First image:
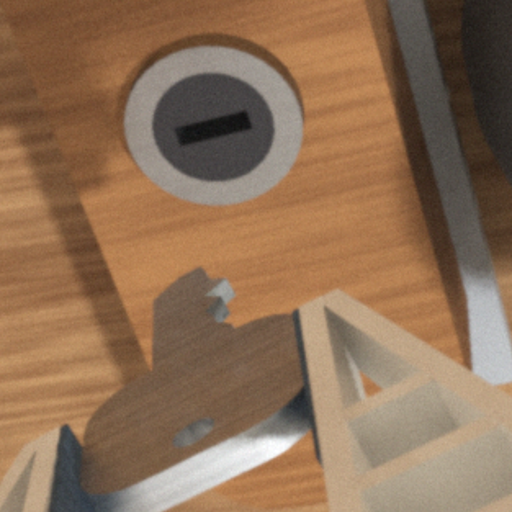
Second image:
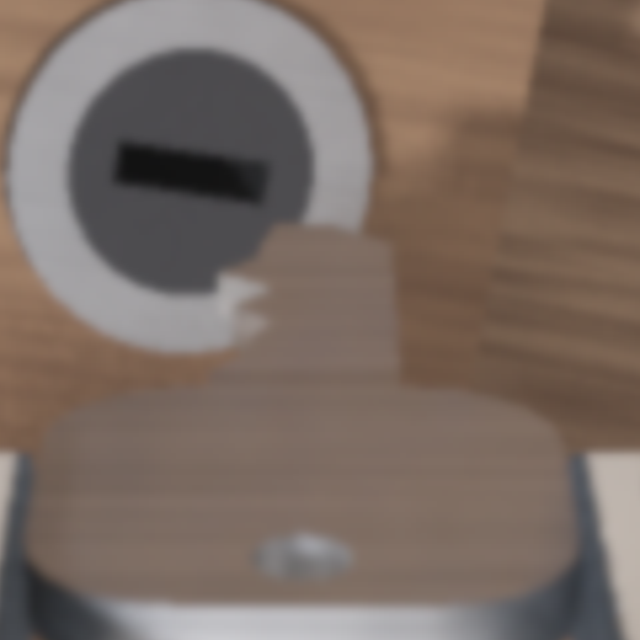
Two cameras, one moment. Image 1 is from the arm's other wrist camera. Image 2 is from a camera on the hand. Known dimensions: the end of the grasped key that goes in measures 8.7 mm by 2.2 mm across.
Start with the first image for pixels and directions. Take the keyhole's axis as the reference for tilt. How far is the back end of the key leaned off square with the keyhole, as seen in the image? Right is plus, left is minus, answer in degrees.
4°
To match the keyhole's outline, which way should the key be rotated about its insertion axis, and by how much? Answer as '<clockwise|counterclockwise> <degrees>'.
clockwise 11
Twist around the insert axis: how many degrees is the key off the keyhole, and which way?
11°, counterclockwise
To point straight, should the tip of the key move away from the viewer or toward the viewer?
toward
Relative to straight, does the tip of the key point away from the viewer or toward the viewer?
away
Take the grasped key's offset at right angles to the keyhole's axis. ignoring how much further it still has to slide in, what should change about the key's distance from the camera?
make it closer
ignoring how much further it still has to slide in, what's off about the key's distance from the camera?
it's too far
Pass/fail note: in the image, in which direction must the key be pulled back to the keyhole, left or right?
Left
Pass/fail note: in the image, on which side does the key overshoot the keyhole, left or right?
Right
